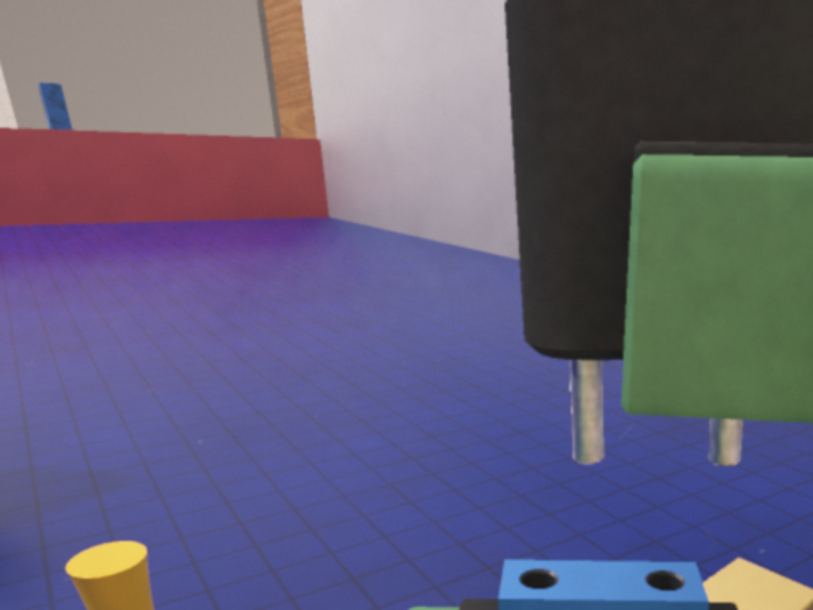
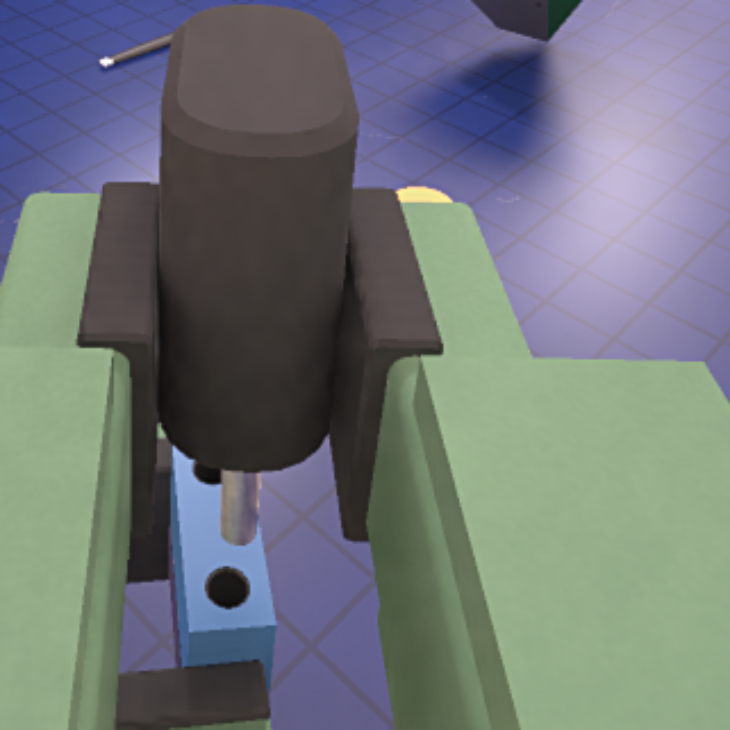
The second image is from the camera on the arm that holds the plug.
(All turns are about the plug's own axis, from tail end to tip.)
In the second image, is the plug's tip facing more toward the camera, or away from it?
away
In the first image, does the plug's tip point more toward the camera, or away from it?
away
